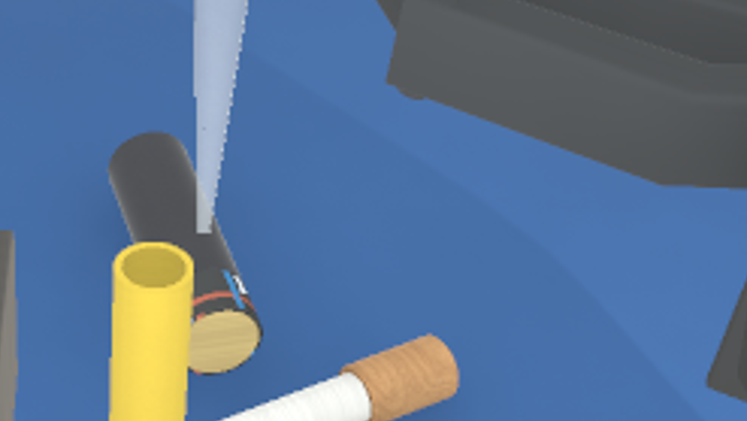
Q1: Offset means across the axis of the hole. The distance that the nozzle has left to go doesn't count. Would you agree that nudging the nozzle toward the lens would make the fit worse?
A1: Yes
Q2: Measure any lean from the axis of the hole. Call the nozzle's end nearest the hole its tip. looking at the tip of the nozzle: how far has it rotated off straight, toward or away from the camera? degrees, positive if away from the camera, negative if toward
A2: -21°
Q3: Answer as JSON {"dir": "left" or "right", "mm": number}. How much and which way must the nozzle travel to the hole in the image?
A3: {"dir": "left", "mm": 7}
